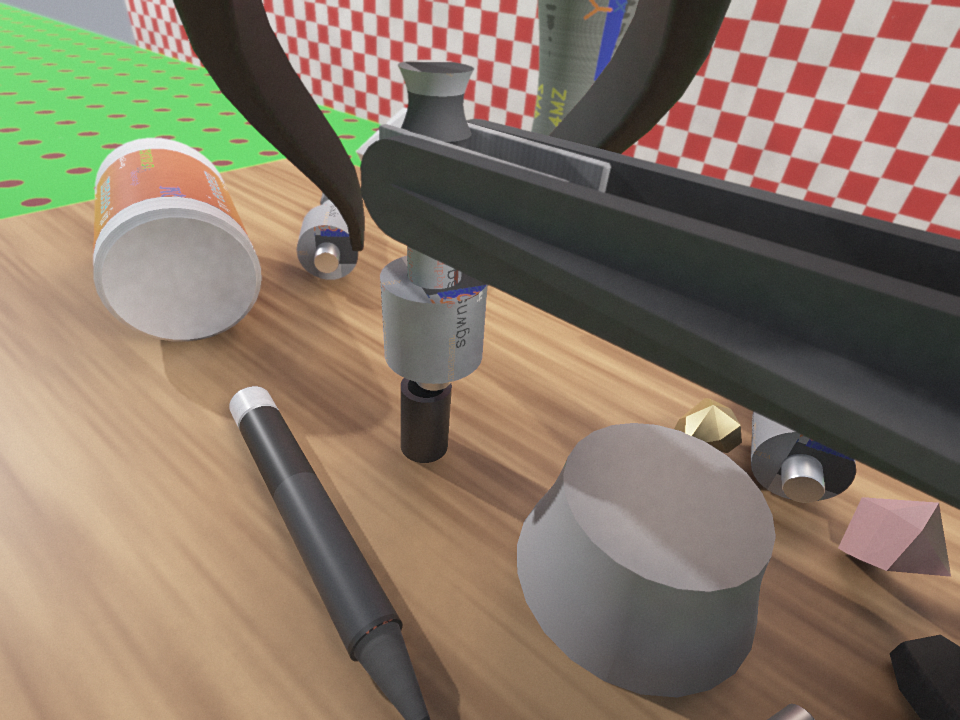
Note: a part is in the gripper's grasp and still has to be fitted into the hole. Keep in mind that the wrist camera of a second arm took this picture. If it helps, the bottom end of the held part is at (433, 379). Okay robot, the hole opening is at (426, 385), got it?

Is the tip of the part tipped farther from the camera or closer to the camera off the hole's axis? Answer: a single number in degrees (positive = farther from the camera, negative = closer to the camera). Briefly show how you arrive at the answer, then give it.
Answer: If it were straight, the part would be seen about 51° from end-on
It's seen about 51° from end-on
Its top leans 51 - 51 = 0°
So: 0
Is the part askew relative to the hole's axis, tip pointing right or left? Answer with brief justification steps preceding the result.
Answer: Tip at (433, 379)
50 mm back along its center line: (435, 177)
If it were straight, that would be at (442, 178)
The difference has a component of 6.9 px left
At about 5.18 px/mm, that's 6.9 / 5.18 = 1.3 mm
Its top leans asin(1.3 / 50) = 1° that way, so its tip points right
So: Right
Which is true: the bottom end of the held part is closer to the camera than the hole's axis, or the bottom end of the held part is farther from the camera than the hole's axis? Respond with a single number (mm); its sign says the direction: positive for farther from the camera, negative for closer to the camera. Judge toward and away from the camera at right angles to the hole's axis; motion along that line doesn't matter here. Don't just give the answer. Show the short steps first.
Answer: Tip at (433, 379), hole at (426, 385)
Gap along the axis ≈ 3.5 mm
Pushed straight in, it lands at (433, 389)
Its miss has a component of 4.1 px closer to the camera
Scale that way ≈ 2.54 px/mm
Offset = 4.1 / 2.54 = 1.6 mm
So: -1.6
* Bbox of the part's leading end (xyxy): [416, 368, 451, 390]
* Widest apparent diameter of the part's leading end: 35 px
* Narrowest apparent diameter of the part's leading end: 22 px
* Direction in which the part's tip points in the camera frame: [-0.06, 0.80, 0.59]
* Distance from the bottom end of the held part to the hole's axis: 2.4 mm
